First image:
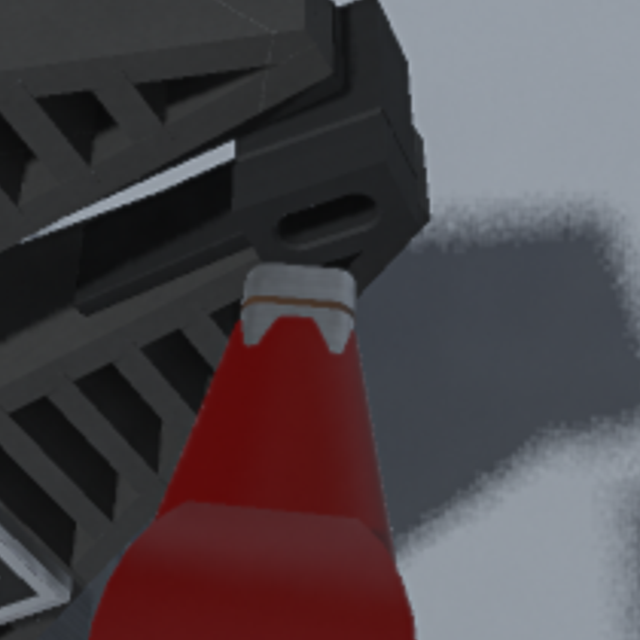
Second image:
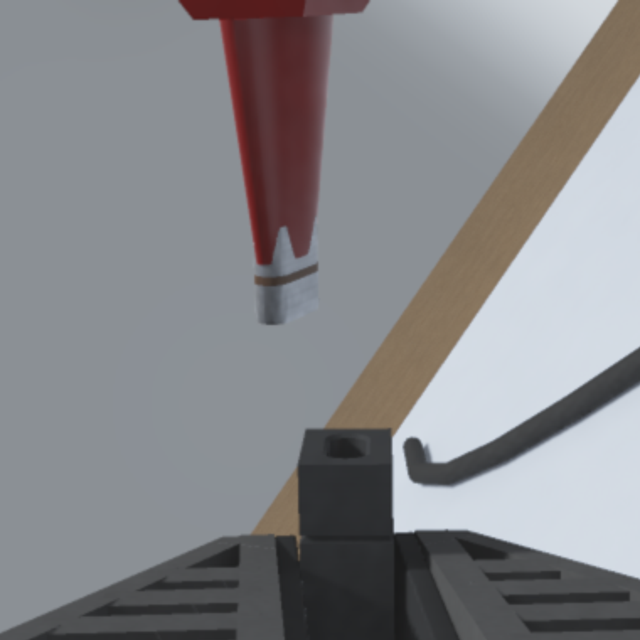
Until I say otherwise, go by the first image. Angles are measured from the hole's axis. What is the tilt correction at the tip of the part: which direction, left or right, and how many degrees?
Left, 5°

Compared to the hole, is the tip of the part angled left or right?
Right.

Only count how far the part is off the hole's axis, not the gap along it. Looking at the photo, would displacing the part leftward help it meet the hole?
No

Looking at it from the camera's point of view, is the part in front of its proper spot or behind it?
front

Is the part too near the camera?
Yes

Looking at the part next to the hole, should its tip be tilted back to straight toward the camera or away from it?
Its tip should be tilted back away from the camera.

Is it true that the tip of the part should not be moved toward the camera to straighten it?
Yes

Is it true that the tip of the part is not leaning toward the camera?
No

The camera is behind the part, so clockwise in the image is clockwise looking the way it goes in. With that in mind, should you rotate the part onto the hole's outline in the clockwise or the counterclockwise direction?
Rotate it in the counterclockwise direction.

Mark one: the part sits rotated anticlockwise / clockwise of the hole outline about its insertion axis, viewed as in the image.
clockwise

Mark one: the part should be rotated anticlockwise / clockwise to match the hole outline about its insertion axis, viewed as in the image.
anticlockwise
